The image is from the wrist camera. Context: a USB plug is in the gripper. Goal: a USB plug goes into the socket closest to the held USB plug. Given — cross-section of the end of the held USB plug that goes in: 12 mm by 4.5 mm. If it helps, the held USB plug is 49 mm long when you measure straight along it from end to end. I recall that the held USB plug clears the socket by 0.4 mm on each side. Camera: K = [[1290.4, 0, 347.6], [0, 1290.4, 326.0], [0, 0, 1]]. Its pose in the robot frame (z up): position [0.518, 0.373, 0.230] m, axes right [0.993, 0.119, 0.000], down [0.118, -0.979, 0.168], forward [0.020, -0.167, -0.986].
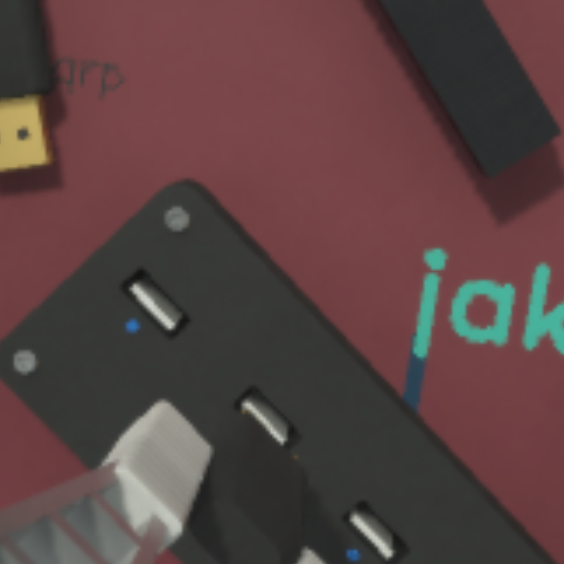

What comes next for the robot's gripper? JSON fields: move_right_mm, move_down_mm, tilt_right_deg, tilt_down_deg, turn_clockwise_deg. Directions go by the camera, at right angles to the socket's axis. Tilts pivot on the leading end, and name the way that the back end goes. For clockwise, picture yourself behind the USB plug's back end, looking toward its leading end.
{"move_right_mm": 0.0, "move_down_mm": 0.0, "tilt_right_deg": 0, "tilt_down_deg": 0, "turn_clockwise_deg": 0}
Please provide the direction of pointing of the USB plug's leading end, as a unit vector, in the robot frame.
[0.00, 0.00, -1.00]
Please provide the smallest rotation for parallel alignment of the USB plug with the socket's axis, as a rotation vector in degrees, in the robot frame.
[0, 0, 0]
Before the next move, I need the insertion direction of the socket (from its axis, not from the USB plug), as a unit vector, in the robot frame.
[0.00, 0.00, -1.00]
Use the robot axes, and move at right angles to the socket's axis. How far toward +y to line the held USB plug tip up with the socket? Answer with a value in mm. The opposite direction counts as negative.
0.0
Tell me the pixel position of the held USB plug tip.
(262, 442)
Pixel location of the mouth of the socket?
(267, 421)
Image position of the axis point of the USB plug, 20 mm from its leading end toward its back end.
(253, 477)
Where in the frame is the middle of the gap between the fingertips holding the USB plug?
(238, 518)
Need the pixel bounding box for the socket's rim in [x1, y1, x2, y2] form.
[231, 384, 304, 457]
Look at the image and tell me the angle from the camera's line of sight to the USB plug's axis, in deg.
15°
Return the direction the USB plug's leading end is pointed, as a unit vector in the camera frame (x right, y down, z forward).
[0.00, -0.17, 0.99]
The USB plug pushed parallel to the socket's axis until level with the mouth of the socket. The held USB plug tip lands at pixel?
(267, 421)
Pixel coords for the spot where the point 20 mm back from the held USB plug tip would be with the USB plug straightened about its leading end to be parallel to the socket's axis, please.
(253, 477)
